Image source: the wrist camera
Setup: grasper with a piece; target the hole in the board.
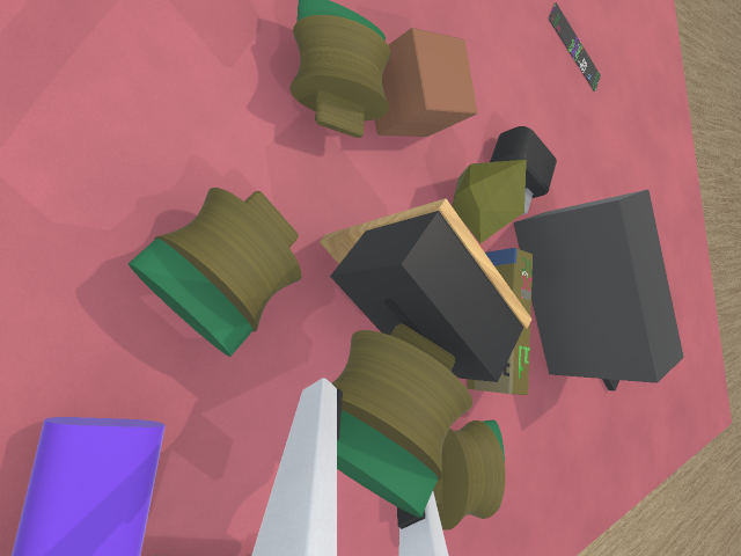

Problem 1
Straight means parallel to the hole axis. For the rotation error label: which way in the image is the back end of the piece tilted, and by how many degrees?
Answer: Right, 2°

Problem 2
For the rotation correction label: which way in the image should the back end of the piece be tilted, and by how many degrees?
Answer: Left, 2°

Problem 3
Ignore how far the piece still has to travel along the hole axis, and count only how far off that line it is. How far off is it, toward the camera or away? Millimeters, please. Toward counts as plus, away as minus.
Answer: -2 mm

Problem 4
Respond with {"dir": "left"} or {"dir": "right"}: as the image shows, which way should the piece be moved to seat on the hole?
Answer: {"dir": "left"}

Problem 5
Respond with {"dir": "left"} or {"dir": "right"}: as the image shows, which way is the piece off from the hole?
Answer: {"dir": "right"}

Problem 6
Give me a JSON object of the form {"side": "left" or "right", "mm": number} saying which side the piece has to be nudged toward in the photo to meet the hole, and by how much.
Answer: {"side": "left", "mm": 9}

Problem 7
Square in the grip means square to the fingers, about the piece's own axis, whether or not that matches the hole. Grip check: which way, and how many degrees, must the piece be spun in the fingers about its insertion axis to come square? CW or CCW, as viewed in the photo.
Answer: CW 32°

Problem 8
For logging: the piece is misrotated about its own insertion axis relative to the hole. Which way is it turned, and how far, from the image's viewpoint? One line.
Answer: counterclockwise 32 degrees

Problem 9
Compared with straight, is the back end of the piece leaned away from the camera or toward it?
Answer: Toward the camera

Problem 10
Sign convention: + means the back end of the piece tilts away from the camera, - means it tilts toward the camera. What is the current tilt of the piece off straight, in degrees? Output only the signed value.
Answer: -5

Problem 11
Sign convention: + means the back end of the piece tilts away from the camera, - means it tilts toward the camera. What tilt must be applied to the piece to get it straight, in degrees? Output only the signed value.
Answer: +5
